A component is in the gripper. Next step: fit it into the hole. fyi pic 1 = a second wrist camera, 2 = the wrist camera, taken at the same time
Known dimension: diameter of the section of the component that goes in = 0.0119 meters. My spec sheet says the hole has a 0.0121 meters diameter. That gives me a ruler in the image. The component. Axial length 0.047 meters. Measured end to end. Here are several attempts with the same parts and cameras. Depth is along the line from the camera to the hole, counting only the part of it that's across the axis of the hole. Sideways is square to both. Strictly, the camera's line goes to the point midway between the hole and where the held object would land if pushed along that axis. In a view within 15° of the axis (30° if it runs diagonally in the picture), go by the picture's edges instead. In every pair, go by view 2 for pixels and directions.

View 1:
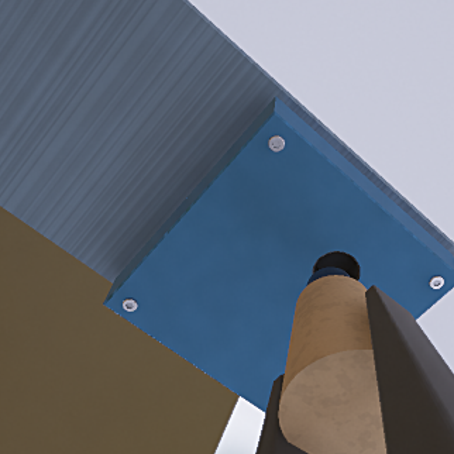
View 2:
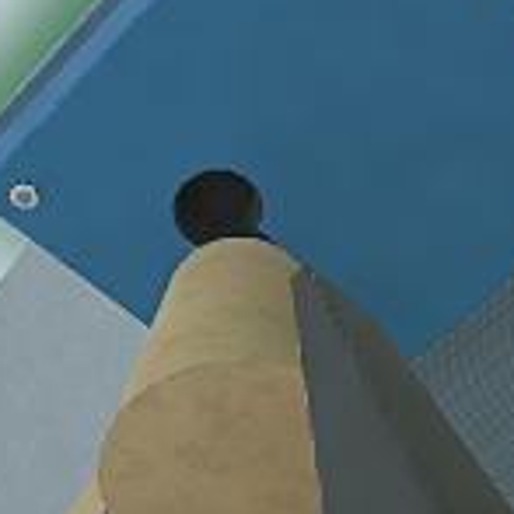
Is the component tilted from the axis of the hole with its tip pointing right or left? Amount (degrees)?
right, 3 degrees
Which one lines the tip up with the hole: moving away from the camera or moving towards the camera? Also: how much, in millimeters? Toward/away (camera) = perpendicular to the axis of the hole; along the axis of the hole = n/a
towards, 2.5 mm
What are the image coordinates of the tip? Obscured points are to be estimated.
(239, 262)

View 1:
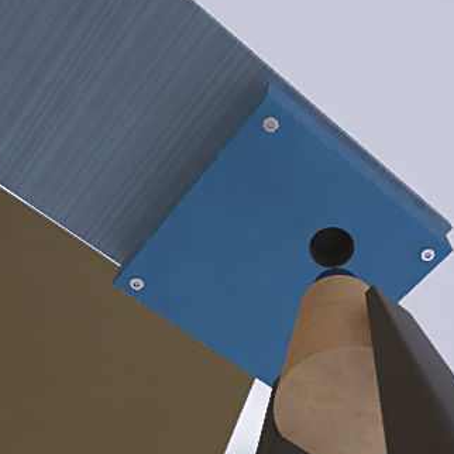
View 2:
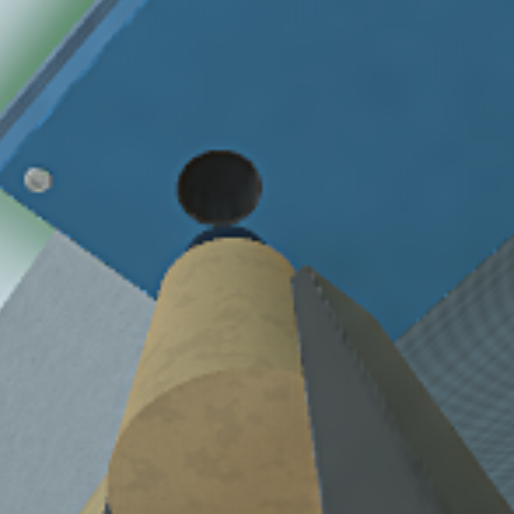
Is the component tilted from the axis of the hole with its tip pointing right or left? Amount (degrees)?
0 degrees
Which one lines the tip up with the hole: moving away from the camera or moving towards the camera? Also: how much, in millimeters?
0.0 mm
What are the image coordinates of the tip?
(226, 261)

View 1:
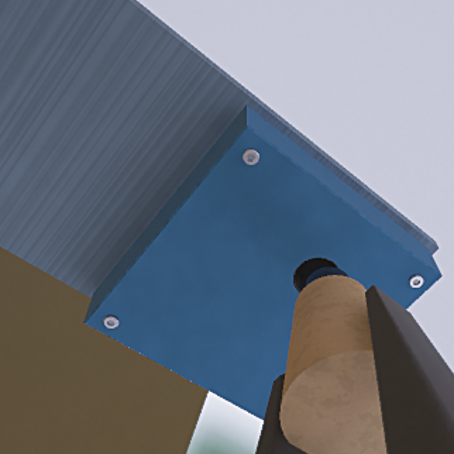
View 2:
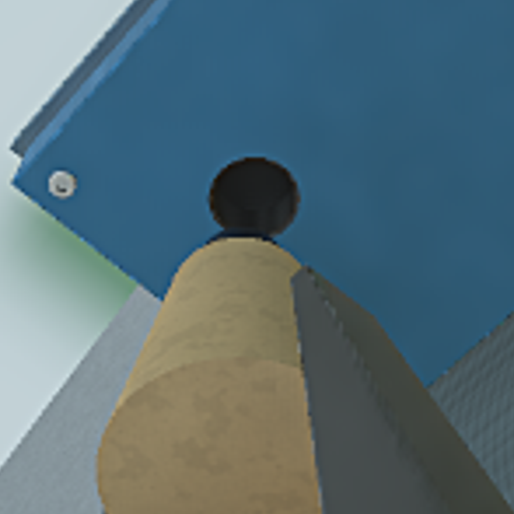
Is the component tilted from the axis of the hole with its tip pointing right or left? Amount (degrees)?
0 degrees
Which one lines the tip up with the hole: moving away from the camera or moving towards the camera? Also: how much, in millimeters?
towards, 4.7 mm
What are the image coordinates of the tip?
(242, 263)

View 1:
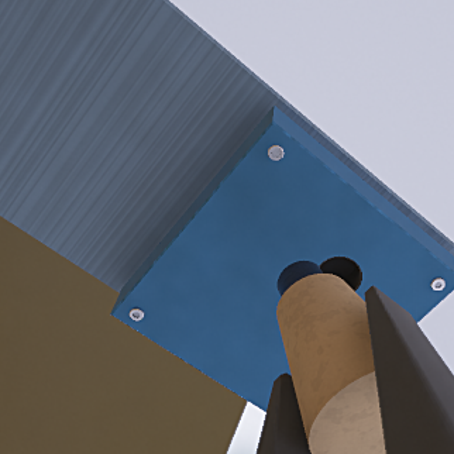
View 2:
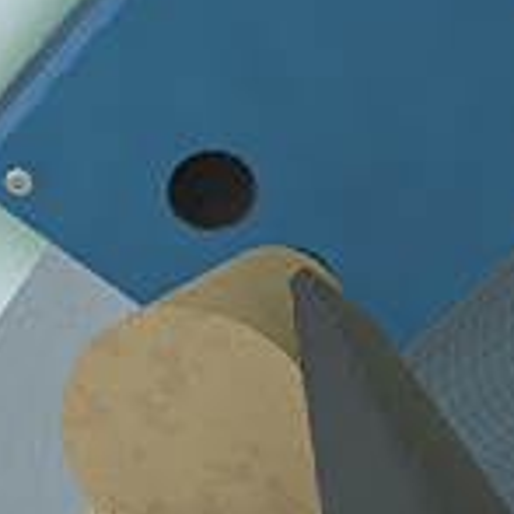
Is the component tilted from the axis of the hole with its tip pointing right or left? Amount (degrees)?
right, 17 degrees
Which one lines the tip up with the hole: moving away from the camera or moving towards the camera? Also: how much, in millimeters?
towards, 9.2 mm
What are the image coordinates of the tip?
(295, 287)

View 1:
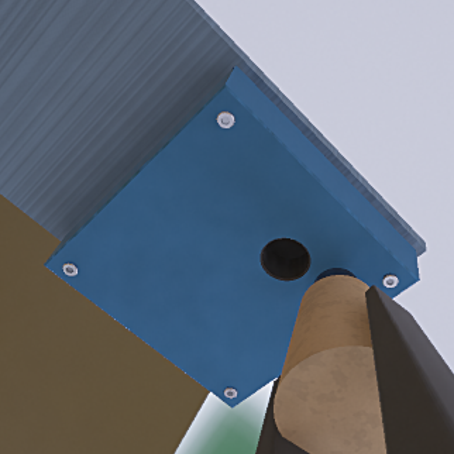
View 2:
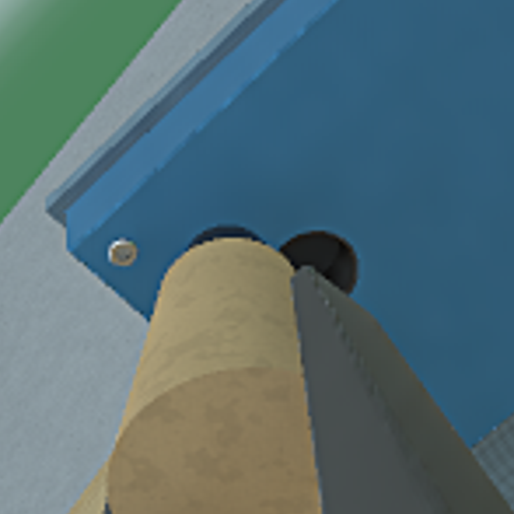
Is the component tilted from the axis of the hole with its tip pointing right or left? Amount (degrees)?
right, 6 degrees
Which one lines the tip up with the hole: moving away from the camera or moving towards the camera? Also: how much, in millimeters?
away, 9.3 mm
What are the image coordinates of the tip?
(226, 261)
